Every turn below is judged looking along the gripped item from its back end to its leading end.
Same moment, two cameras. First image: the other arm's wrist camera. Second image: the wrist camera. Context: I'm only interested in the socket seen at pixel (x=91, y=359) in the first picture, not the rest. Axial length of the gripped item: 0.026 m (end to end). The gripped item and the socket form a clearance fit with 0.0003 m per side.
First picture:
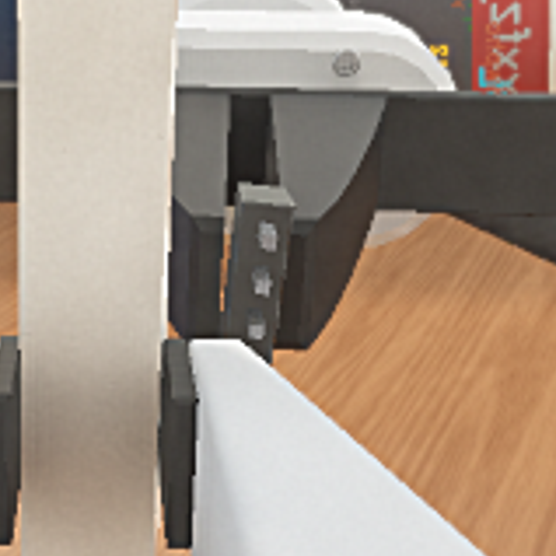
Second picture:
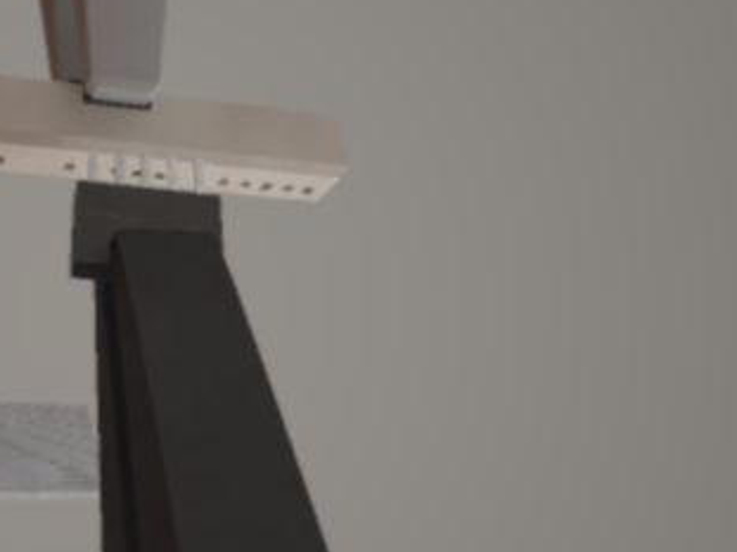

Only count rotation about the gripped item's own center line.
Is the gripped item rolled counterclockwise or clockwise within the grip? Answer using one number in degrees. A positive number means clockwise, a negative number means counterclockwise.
-4.4
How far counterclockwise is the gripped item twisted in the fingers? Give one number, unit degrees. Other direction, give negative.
4.4
